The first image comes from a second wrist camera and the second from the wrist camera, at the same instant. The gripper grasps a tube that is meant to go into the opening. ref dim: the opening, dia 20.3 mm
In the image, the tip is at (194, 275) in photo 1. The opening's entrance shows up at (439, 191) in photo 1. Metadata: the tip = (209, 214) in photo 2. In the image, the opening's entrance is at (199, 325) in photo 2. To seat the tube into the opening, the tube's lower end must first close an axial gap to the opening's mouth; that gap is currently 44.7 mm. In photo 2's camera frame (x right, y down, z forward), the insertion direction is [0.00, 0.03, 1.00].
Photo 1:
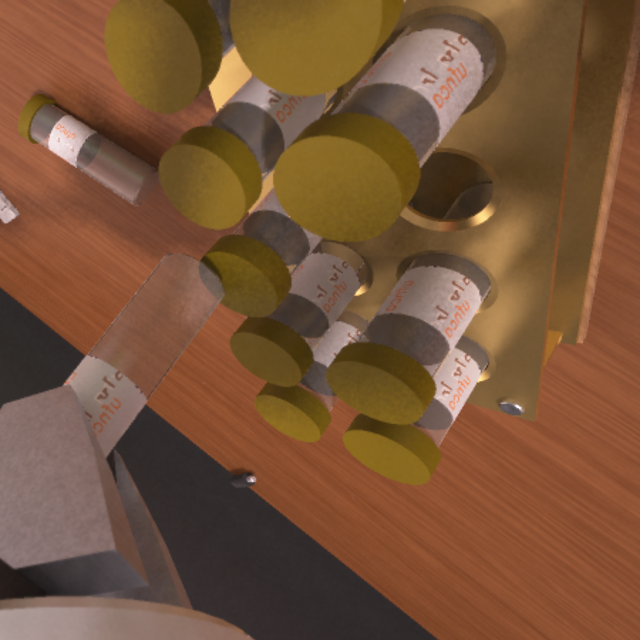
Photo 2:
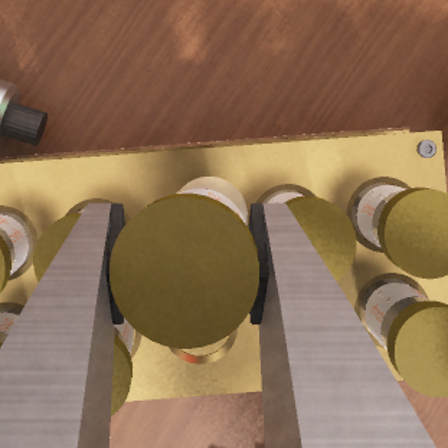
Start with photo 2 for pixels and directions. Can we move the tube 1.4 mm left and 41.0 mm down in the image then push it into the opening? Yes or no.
No. Swing the tube's tail end 5.3° right, pivoting on its tip. Then make that move, and push it straight in.
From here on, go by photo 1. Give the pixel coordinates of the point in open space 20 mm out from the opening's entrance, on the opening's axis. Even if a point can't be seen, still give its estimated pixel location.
(400, 245)
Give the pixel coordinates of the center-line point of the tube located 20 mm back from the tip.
(152, 330)
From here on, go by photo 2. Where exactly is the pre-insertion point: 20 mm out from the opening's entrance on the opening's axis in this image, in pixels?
(201, 344)
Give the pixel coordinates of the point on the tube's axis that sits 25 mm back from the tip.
(203, 227)
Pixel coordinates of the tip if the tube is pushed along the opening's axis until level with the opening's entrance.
(204, 196)
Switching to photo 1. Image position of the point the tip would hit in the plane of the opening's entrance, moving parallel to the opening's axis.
(281, 176)
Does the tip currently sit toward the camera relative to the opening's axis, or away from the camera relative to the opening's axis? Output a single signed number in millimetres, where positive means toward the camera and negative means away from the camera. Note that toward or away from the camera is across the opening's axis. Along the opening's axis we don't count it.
-21.8
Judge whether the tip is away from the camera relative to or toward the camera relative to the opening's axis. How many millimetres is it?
21.8 mm away
